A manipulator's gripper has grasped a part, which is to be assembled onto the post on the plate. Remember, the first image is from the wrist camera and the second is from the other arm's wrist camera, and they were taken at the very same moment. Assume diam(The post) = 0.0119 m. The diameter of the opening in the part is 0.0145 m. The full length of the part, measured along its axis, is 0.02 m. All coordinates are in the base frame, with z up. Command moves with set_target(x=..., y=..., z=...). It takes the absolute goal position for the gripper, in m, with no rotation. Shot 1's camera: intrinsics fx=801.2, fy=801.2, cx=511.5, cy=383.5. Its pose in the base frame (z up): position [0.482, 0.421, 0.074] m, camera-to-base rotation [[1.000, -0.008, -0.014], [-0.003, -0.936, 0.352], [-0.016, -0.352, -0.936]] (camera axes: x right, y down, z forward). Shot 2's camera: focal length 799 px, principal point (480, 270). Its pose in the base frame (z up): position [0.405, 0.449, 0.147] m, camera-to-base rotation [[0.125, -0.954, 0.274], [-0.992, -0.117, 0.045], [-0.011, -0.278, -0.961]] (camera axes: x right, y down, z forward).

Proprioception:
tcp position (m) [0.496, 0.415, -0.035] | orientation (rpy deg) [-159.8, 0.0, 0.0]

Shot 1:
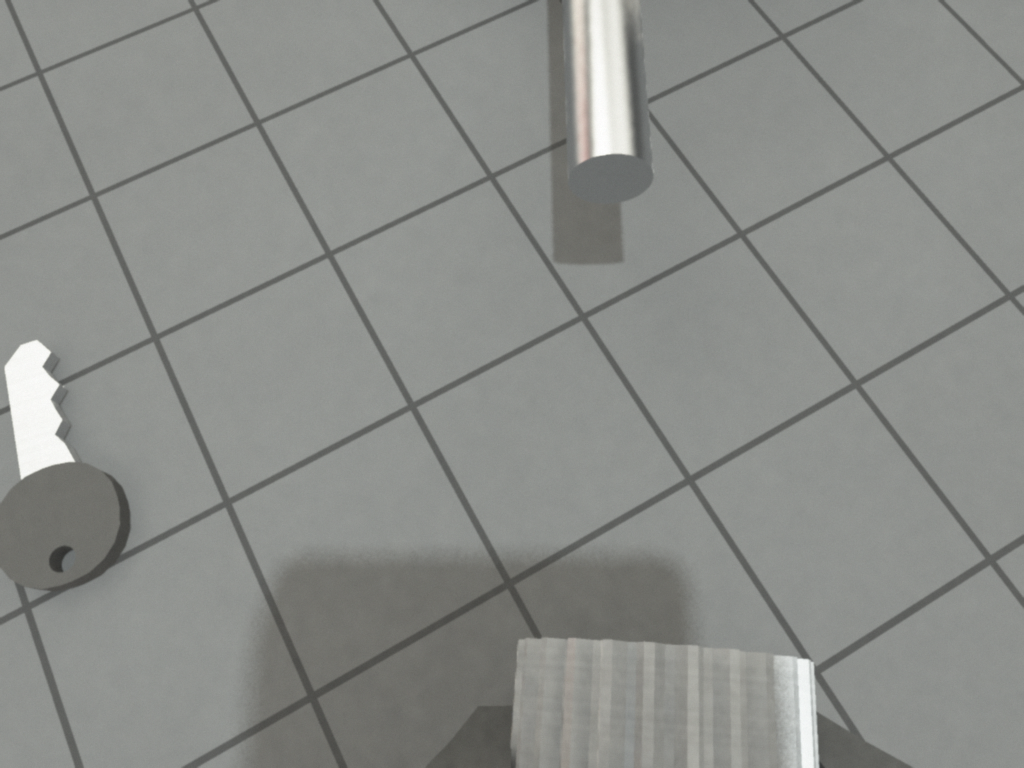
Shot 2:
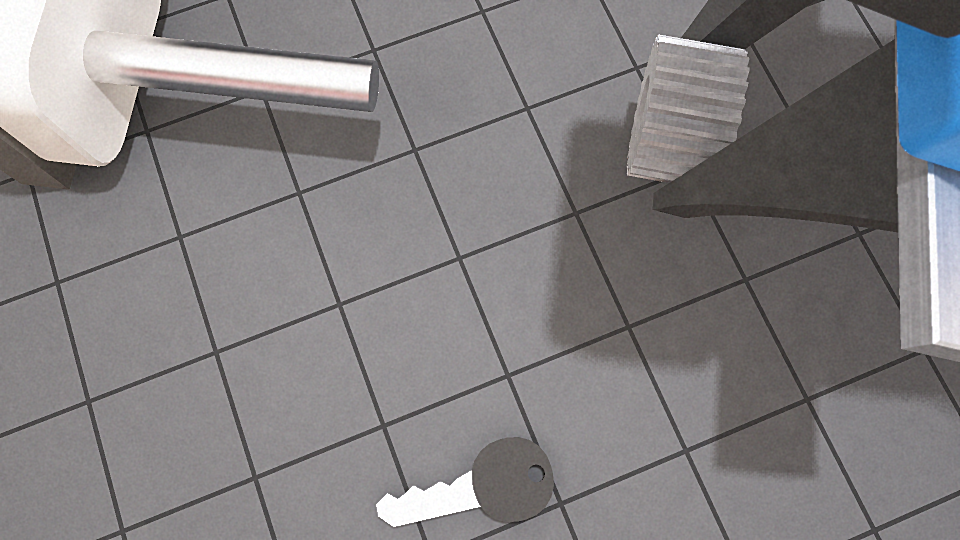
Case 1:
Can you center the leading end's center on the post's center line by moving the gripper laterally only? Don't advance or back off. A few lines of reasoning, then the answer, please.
Now at [0.496, 0.415, -0.035]
Move by [-0.003, 0.000, 0.001]
x: 0.496 - 0.003 = 0.493
y: 0.415 + 0.000 = 0.415
z: -0.035 + 0.001 = -0.034
=> set_target(x=0.493, y=0.415, z=-0.034)
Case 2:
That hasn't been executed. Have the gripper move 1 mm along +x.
set_target(x=0.497, y=0.415, z=-0.035)
